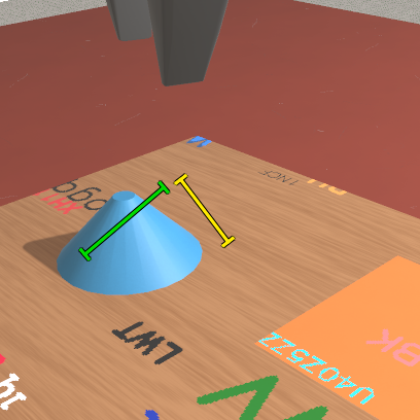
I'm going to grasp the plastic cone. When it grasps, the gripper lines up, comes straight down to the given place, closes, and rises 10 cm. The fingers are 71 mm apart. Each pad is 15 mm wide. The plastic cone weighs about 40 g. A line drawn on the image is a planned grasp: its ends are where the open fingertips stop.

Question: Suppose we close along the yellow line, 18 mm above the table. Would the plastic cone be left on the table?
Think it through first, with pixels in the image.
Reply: Open fingertips: (180, 179) and (228, 241)
Way in: clear.
Between the pads: nothing. They close 12 mm to the side of it.
Answer: Yes.
